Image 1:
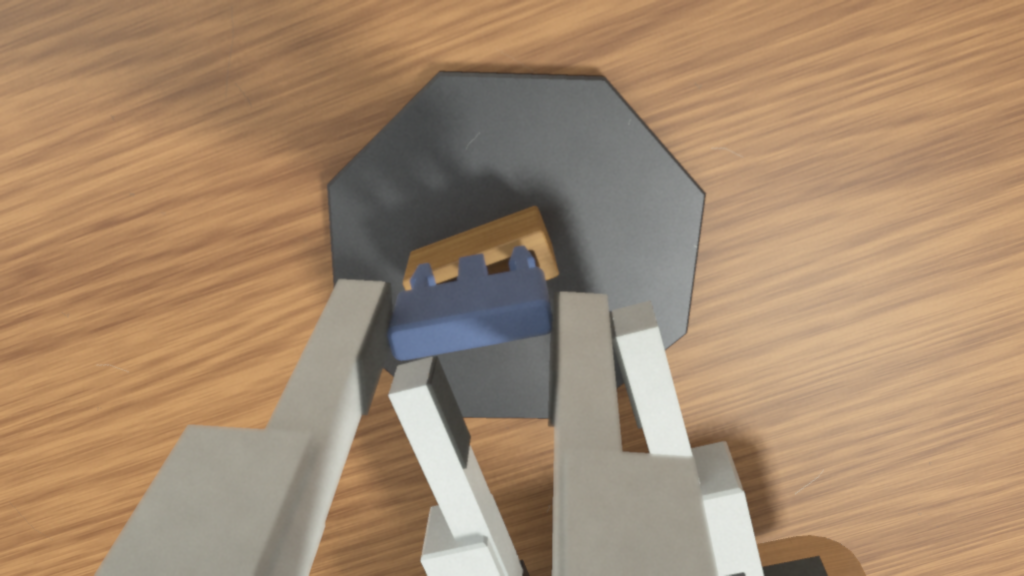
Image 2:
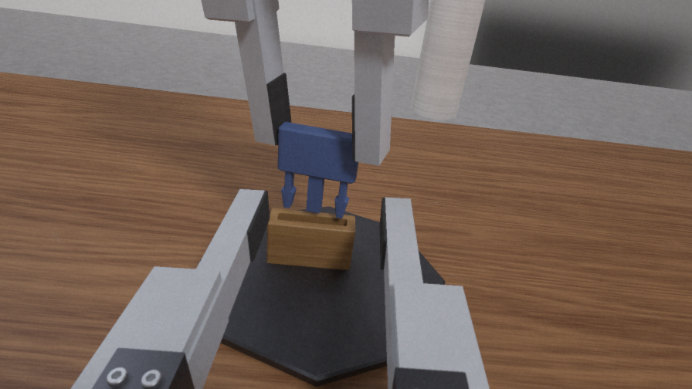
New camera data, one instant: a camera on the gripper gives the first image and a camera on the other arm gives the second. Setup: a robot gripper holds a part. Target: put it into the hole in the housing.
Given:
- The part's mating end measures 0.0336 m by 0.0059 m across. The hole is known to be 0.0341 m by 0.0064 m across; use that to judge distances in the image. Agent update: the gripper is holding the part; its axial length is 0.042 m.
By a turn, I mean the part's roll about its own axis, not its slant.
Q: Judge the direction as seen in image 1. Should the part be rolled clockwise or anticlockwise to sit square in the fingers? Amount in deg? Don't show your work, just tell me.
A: clockwise, 13°
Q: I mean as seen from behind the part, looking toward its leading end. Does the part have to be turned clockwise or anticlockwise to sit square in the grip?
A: clockwise
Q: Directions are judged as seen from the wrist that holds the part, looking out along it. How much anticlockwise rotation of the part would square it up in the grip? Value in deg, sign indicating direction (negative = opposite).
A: -13
